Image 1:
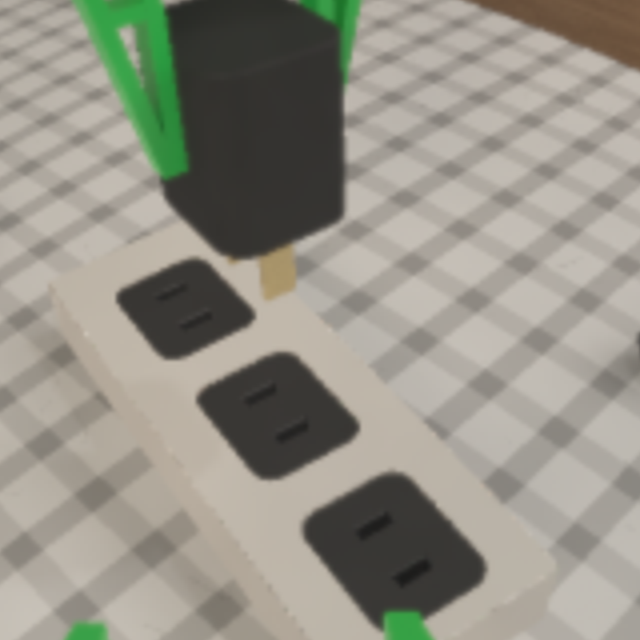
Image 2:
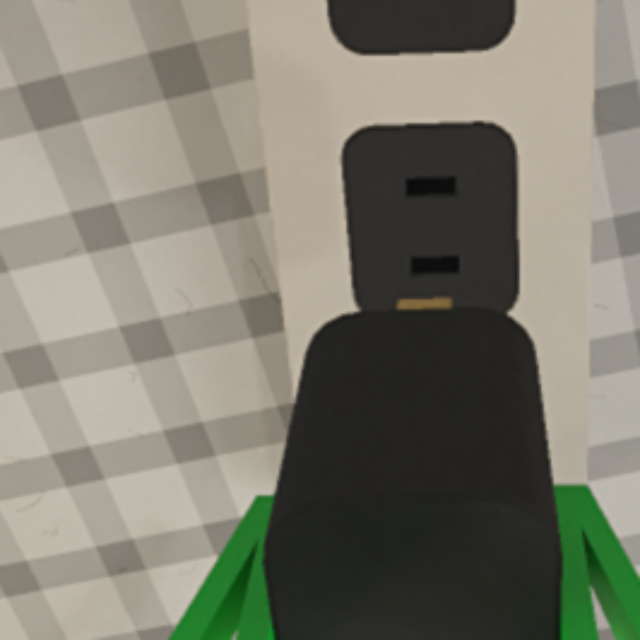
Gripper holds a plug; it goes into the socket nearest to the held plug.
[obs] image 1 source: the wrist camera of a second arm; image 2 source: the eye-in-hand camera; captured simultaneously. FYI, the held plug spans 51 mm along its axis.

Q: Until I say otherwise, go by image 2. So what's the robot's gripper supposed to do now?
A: It's lined up and straight, so slide it straight in.
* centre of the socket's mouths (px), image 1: (276, 411)
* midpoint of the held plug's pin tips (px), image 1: (261, 276)
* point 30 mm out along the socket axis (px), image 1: (264, 307)
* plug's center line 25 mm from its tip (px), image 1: (249, 164)
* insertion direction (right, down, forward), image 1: [0.07, 0.57, 0.82]
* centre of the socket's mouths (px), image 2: (432, 227)
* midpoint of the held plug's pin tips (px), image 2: (427, 349)
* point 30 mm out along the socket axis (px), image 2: (428, 318)
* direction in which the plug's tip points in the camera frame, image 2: [-0.01, -0.49, 0.87]
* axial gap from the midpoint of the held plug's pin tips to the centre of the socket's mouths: 38.0 mm
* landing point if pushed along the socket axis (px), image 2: (432, 229)
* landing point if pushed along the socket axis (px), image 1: (276, 412)
